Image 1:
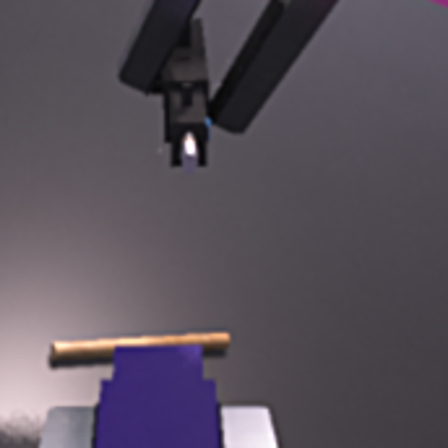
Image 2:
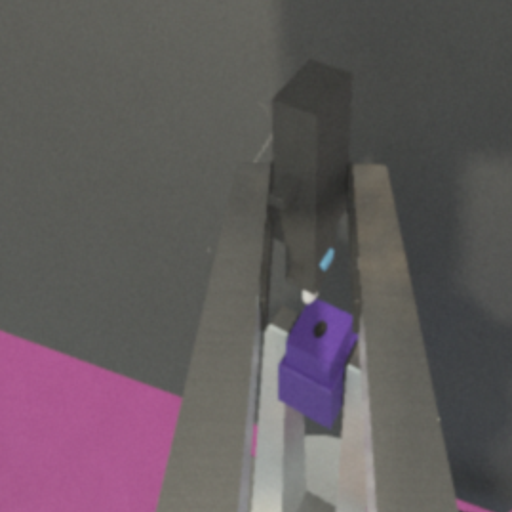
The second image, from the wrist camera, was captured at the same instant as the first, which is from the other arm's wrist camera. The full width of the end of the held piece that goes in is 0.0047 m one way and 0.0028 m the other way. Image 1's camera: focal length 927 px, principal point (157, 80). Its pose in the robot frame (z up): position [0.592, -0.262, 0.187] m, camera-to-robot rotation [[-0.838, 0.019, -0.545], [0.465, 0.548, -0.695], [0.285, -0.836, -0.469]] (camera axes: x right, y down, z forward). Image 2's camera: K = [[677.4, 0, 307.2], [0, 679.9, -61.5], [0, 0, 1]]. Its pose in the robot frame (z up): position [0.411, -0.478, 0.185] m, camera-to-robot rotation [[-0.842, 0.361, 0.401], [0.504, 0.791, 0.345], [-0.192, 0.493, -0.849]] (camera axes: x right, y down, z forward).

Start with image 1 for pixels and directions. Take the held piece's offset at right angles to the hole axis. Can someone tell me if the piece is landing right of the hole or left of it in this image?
It's landing right of it.

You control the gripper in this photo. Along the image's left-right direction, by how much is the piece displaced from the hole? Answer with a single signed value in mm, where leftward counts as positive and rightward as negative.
-6.2 mm

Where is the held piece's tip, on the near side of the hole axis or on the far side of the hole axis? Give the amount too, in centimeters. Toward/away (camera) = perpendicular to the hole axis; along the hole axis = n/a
1.69 cm to the near side

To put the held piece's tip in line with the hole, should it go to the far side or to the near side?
far side

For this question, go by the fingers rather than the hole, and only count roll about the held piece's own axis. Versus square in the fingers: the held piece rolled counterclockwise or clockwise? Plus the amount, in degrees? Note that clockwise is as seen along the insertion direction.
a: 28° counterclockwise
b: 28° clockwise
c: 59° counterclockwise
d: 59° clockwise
b
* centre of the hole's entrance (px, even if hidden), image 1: (157, 384)
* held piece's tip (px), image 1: (189, 164)
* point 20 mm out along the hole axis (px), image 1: (157, 301)
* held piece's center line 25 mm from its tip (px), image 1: (185, 103)
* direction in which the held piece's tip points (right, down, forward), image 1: [0.00, 0.41, -0.91]
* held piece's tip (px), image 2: (310, 294)
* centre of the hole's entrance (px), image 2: (320, 329)
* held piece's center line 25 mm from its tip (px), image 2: (311, 209)
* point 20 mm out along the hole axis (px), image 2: (321, 276)
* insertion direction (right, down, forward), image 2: [-0.01, 0.90, 0.43]
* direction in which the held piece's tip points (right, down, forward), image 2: [-0.01, 0.90, 0.43]
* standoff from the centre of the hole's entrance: 3.71 cm
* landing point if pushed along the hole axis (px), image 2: (309, 399)
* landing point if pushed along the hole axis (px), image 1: (197, 291)

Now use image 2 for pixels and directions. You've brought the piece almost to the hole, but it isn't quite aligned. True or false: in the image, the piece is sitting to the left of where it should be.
True

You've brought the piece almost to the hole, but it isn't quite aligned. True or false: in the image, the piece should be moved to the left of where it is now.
False

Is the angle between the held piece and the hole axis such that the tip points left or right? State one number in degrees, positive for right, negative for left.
0
